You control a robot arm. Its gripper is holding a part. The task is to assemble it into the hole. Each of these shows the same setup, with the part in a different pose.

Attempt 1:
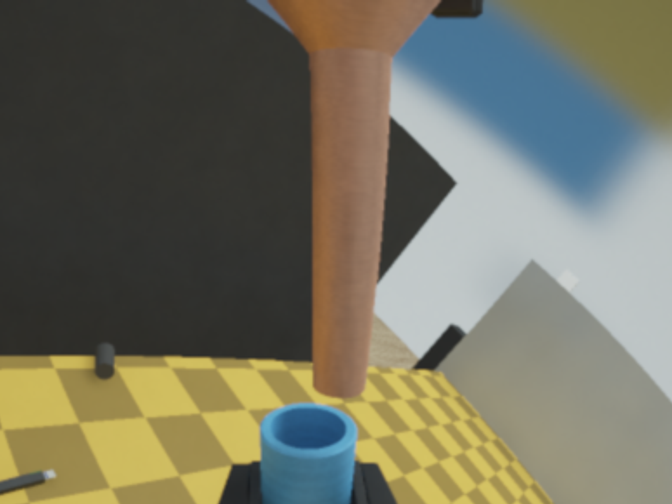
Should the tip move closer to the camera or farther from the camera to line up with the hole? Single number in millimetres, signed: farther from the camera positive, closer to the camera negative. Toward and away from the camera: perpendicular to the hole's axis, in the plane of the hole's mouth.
1.1
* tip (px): [338, 385]
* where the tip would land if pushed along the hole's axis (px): [335, 432]

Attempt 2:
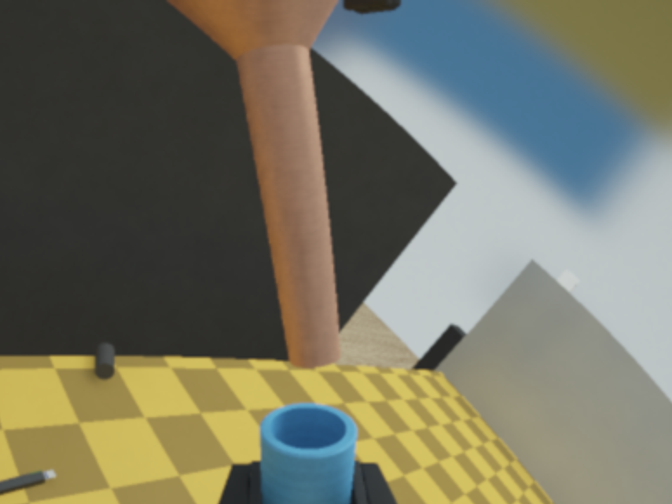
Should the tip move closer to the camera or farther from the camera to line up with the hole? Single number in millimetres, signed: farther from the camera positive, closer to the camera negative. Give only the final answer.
-3.7
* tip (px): [315, 358]
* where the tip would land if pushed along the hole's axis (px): [313, 415]

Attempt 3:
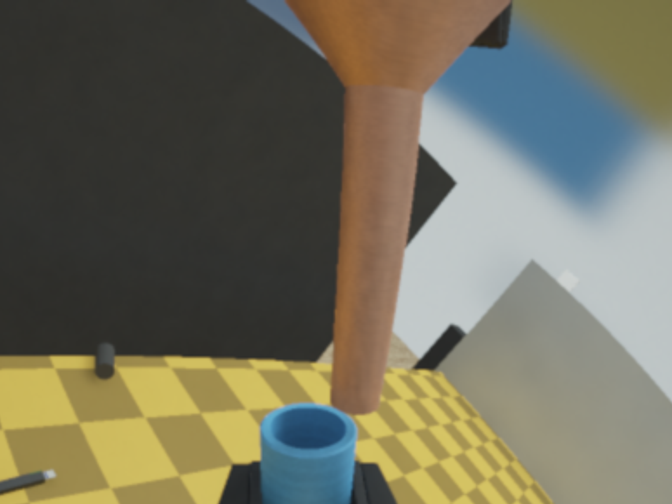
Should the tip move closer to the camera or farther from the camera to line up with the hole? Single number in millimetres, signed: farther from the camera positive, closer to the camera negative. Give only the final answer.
-1.7
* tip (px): [354, 401]
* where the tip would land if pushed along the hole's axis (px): [352, 424]

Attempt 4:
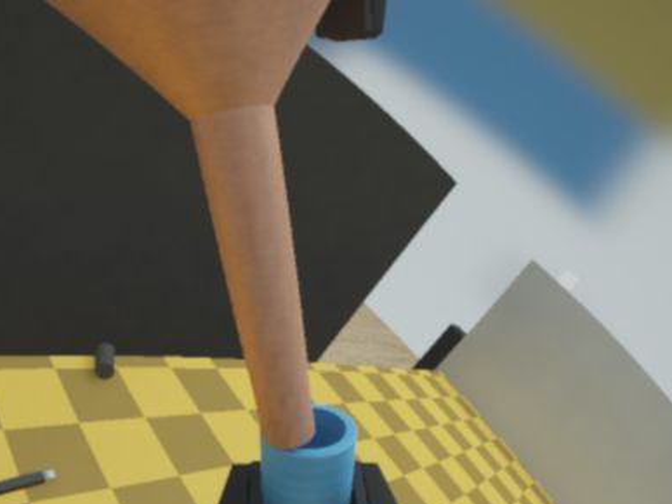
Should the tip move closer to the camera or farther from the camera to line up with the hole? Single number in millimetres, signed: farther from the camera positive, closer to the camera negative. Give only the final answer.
3.6
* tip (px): [289, 433]
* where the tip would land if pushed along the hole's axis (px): [289, 438]
